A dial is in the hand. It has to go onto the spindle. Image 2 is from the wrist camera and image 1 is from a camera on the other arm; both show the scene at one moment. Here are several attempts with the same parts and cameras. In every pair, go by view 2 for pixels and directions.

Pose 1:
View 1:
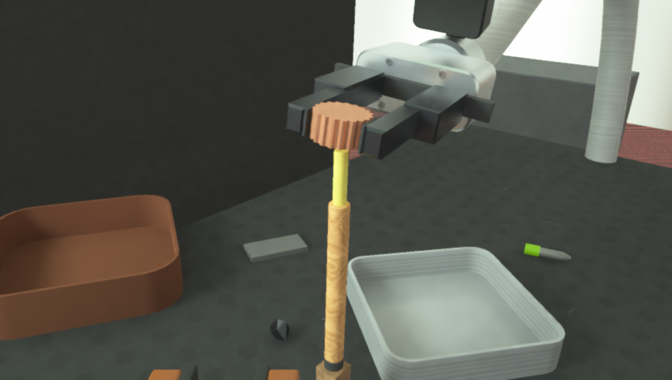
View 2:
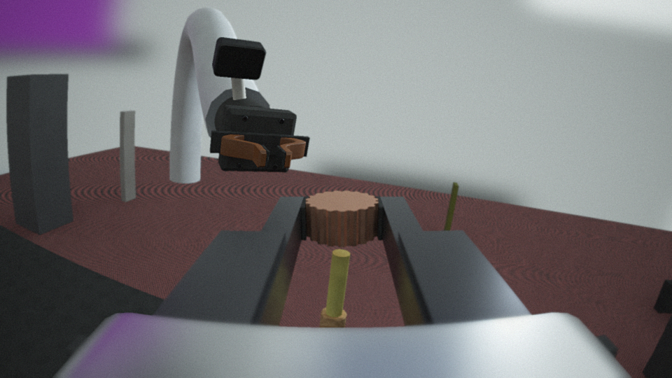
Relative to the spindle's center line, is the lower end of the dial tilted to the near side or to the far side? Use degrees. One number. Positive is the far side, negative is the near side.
0
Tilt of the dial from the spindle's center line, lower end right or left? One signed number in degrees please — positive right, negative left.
+6
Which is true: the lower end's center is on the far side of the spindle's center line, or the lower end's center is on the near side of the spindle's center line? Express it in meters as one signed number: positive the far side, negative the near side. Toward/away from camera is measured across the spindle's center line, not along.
+0.004
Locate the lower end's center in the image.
[342, 233]

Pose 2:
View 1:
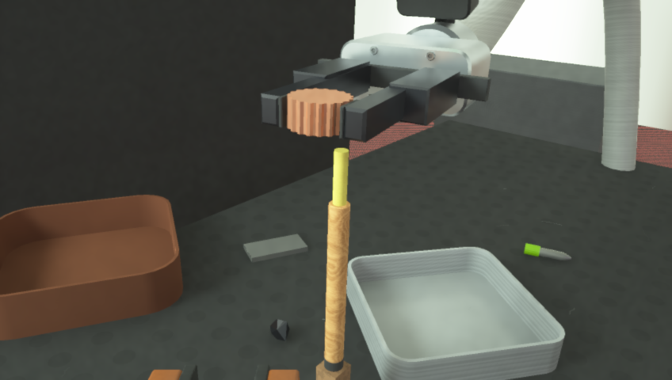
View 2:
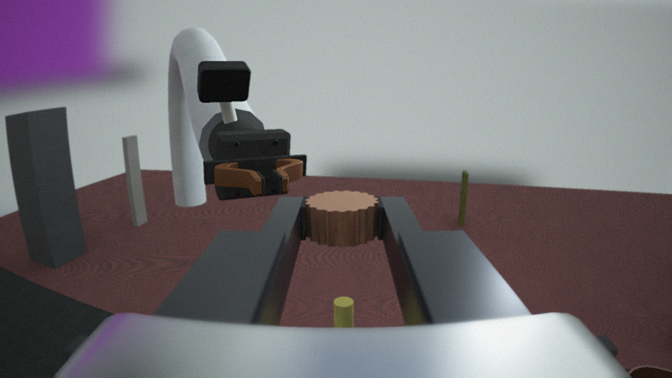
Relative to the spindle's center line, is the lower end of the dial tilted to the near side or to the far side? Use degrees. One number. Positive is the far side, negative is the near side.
0
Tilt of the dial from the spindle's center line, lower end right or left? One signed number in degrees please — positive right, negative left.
+1
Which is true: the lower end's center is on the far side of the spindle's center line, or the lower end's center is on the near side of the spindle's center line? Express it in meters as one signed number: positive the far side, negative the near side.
+0.023
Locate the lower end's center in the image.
[342, 233]

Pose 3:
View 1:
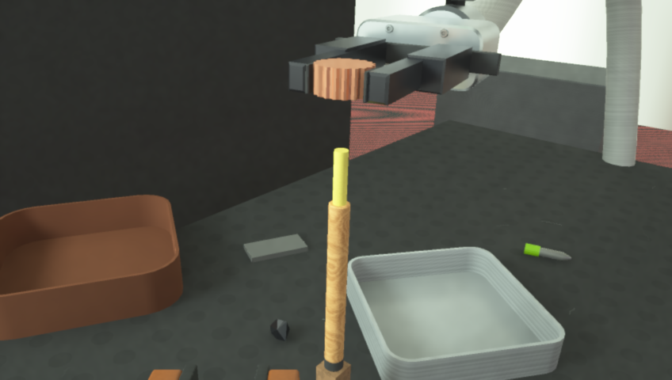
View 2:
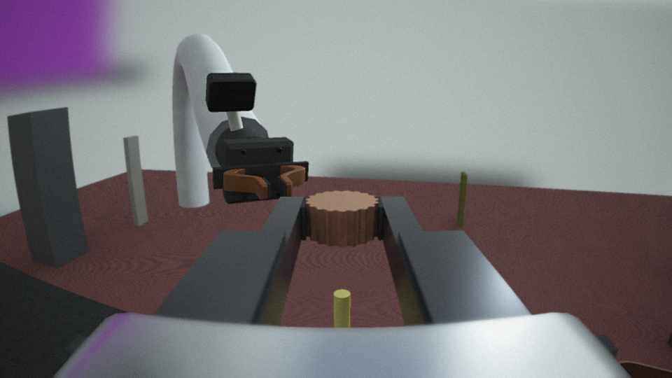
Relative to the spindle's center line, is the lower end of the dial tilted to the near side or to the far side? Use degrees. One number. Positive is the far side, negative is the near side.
0
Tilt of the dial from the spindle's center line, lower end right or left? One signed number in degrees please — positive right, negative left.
0
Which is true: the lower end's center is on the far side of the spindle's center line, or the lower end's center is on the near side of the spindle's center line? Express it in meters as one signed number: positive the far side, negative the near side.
0.000
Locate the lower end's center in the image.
[342, 233]

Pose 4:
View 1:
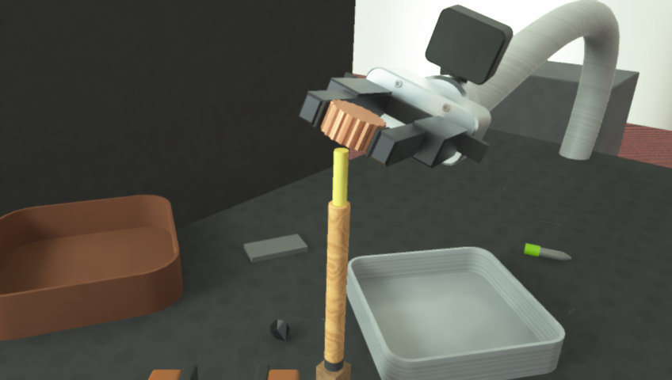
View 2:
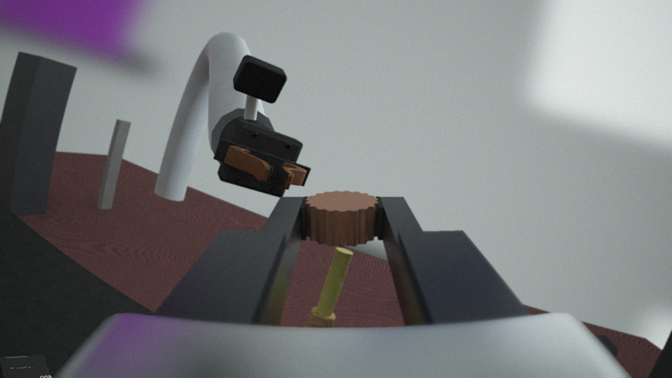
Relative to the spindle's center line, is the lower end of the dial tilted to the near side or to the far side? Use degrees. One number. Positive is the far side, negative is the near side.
+12
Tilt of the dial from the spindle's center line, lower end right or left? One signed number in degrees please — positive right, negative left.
+17
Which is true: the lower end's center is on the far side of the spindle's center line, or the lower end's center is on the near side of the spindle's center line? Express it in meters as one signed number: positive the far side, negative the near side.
0.000
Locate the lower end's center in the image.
[342, 233]

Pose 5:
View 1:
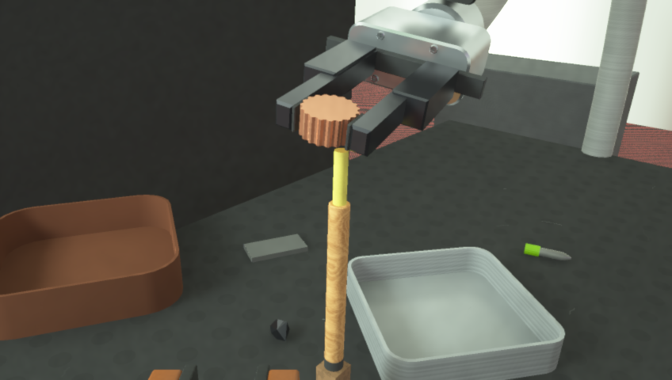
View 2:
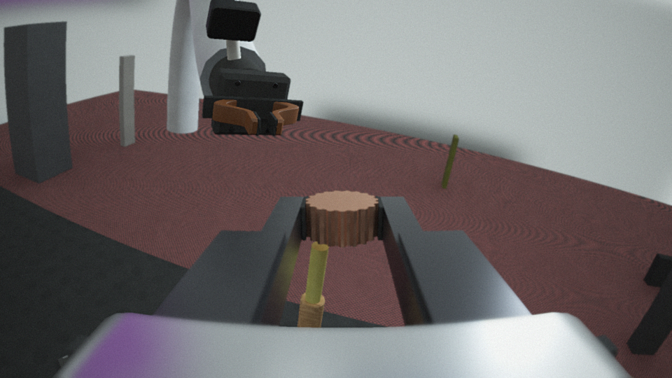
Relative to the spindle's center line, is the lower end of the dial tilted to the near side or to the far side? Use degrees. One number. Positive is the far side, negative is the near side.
-8
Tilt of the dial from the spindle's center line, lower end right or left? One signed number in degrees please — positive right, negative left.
+9
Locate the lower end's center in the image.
[342, 233]

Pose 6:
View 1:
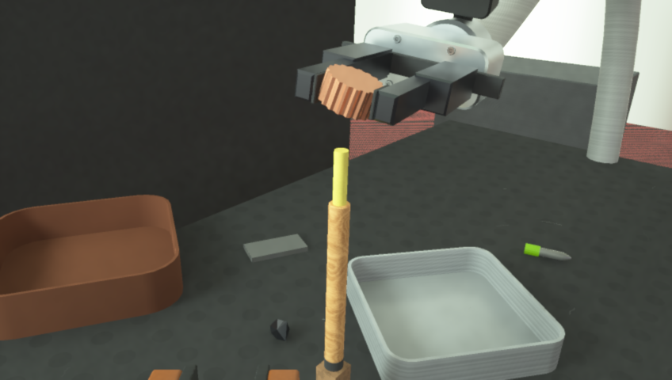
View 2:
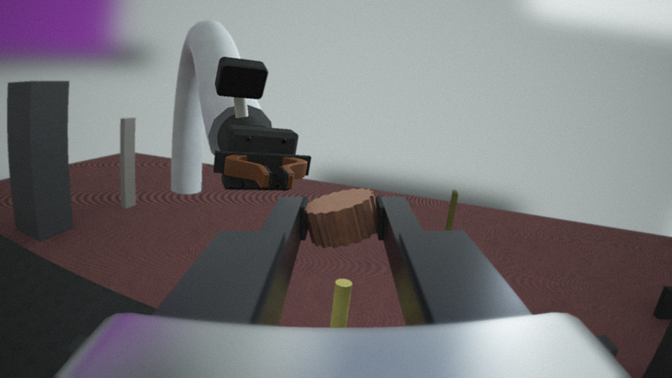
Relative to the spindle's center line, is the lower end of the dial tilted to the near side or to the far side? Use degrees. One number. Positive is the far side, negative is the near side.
+1
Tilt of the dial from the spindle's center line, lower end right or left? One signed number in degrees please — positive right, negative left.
+20
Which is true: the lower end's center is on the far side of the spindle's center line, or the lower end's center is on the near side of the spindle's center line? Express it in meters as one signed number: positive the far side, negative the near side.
0.000
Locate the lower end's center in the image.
[346, 232]
